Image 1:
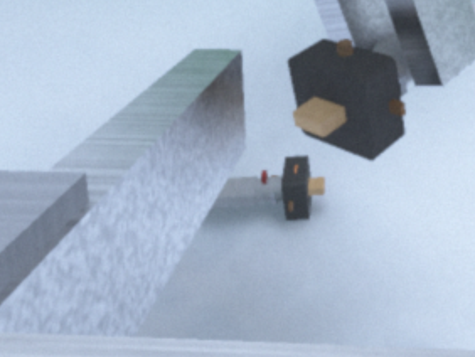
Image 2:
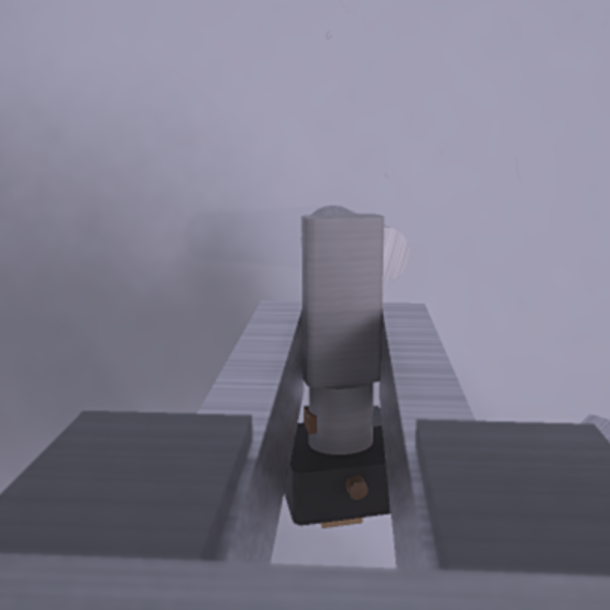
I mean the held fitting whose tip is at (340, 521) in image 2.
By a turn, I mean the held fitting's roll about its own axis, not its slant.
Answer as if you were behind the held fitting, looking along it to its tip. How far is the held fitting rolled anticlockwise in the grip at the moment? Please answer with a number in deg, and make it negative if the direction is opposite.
+16
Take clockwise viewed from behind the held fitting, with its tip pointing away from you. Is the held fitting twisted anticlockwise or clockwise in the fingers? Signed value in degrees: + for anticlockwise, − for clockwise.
+16
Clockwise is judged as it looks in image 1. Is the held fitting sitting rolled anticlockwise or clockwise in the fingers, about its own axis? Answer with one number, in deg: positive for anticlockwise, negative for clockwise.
-16
